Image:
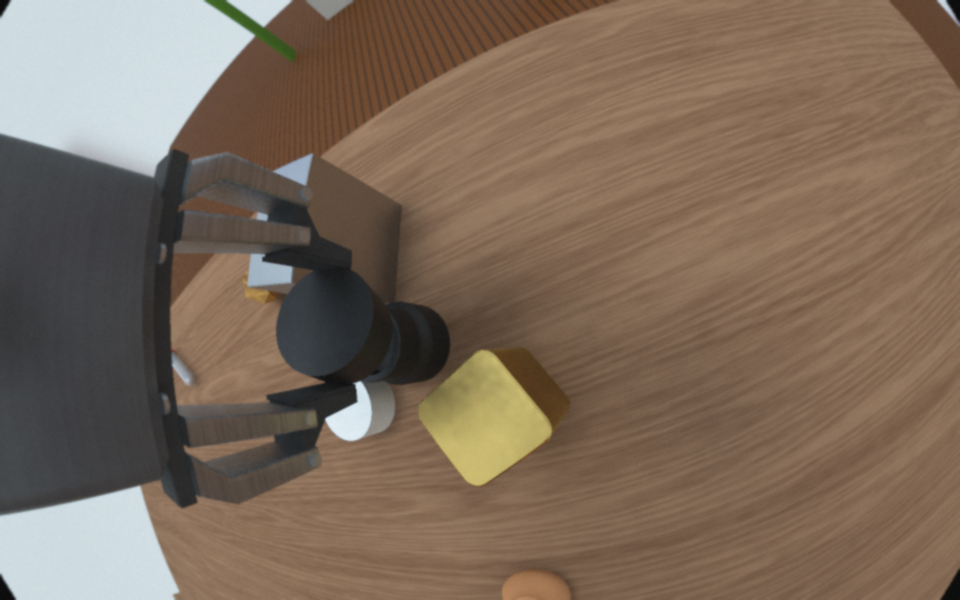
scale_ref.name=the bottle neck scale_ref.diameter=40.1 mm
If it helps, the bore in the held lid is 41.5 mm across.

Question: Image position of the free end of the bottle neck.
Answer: (367, 342)
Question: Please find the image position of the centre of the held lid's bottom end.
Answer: (345, 334)
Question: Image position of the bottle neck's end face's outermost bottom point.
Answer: (367, 380)
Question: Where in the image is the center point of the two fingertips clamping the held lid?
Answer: (339, 326)
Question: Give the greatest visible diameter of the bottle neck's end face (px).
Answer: 76
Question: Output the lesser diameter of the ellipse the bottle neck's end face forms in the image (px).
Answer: 57
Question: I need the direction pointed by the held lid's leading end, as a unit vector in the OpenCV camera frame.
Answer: [0.11, 0.40, 0.91]
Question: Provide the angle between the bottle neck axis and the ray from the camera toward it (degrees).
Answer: 41
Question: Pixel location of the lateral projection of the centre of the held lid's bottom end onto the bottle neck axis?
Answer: (329, 342)
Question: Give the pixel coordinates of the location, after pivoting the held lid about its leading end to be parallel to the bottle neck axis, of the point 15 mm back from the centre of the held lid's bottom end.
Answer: (319, 333)
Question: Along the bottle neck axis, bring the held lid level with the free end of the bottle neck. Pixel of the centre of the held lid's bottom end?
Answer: (382, 336)
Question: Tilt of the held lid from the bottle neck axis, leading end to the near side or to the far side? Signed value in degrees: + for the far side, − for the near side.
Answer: 15
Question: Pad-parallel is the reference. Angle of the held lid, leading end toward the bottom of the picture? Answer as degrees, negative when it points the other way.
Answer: 19
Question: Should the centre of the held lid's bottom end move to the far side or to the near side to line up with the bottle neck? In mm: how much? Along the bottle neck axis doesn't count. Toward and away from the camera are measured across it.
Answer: 10 mm to the far side
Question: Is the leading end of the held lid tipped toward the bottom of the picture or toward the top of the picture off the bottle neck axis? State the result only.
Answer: down
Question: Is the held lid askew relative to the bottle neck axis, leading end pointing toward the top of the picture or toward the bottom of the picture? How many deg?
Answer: 16° down
